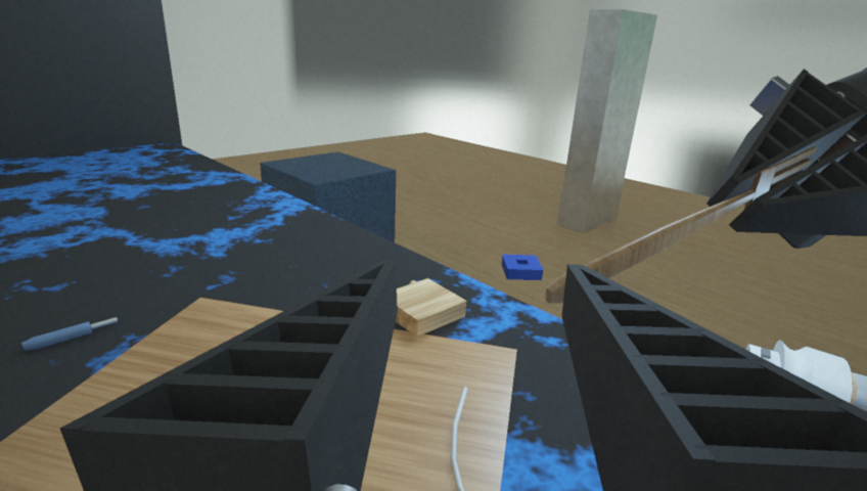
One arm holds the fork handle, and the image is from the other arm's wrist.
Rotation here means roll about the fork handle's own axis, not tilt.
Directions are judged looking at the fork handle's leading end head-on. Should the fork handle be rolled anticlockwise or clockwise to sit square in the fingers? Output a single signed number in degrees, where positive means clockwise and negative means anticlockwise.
23
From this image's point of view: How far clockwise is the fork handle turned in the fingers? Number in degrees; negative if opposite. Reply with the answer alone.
-23
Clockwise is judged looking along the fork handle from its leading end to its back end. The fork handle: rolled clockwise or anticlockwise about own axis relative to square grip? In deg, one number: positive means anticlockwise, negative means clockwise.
23
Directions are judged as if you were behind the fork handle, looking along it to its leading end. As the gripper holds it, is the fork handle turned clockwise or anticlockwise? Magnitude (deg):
Clockwise, 23°
